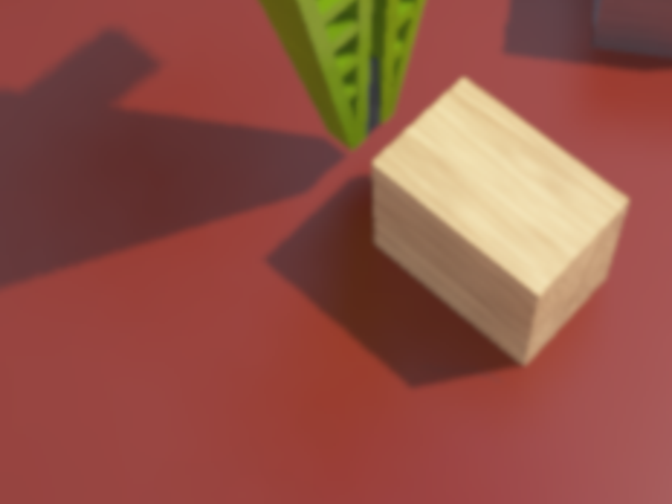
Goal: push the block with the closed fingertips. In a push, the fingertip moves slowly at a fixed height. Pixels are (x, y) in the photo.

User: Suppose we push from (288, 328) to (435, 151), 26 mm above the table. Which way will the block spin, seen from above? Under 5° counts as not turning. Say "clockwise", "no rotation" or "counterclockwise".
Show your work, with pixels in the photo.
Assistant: In the photo, it goes mostly up.
The center of mass is at (494, 222). Projected to the push's height, it's at (497, 202).
The push's line passes left of the center of mass.
Pushing up, left of the center of mass, turns it clockwise.
Answer: clockwise
